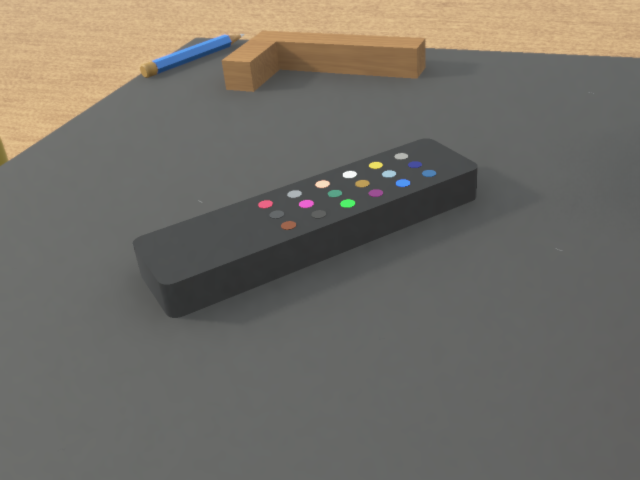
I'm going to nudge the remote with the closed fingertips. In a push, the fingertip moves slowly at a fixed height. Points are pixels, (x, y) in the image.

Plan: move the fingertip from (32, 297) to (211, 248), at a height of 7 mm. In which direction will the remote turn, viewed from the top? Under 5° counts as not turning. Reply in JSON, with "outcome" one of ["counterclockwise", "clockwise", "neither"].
{"outcome": "neither"}
